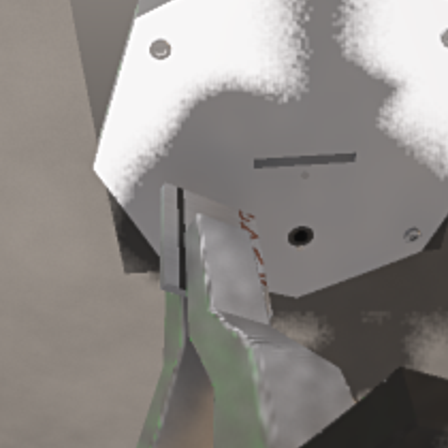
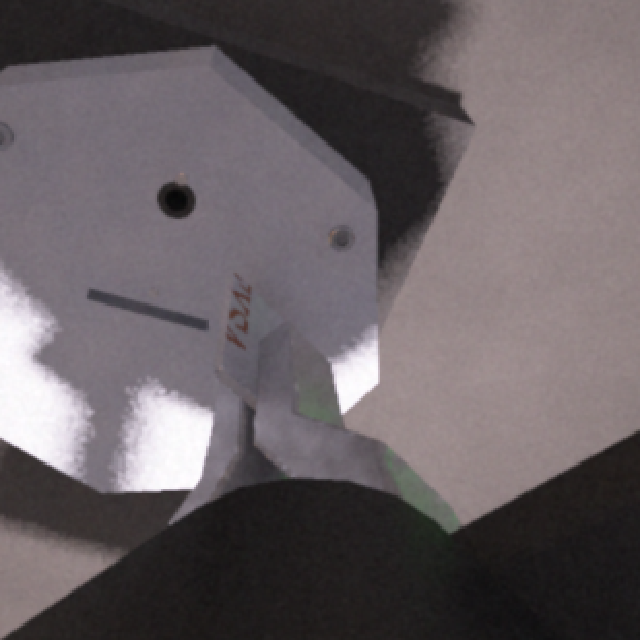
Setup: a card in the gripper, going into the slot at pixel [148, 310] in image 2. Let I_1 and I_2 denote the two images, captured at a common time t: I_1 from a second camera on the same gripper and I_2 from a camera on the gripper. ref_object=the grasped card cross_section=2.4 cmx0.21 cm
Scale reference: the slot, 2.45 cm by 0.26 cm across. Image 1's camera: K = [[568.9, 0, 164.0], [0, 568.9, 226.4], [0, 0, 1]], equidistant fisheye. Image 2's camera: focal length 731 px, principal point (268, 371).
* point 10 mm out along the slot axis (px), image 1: (314, 186)
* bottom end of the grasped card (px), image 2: (273, 316)
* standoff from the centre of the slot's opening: 3 mm
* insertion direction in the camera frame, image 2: [0.02, -0.56, 0.83]
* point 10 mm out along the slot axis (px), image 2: (140, 336)
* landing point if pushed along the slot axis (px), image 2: (273, 308)
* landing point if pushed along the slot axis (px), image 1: (208, 194)

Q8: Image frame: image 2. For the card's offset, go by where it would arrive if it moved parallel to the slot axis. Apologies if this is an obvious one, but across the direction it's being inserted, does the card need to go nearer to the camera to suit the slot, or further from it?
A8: further
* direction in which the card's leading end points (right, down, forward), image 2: [0.02, -0.56, 0.83]
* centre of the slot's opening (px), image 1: (305, 160)
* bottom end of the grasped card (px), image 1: (208, 202)

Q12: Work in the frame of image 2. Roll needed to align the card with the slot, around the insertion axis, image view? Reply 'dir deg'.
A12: ccw 30.6

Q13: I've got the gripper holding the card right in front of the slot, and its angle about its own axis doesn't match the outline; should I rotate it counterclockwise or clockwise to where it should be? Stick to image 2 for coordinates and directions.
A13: Rotate it 30.6° counterclockwise.

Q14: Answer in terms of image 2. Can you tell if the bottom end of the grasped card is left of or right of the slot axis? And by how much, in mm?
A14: right, 24 mm

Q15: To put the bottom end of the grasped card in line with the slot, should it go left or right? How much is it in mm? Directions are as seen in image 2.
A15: left, 24 mm
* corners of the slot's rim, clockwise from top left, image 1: (253, 159), (356, 152), (355, 162), (254, 168)

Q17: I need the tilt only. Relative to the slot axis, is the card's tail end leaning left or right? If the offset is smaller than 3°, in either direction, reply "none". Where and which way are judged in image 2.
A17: none
